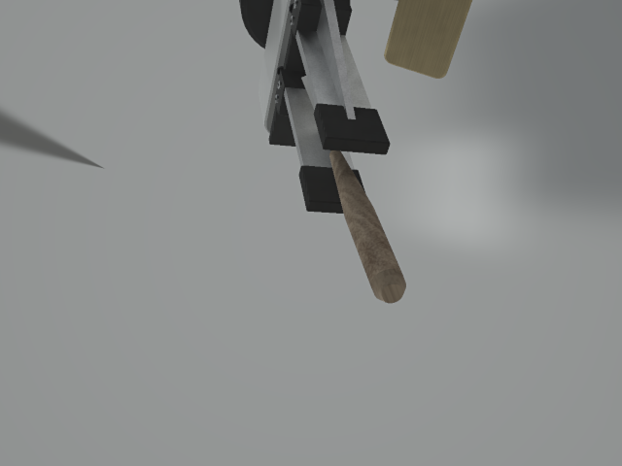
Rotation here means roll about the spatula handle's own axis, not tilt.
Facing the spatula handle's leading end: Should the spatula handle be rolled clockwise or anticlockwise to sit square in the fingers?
Clockwise
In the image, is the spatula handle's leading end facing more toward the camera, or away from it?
Toward
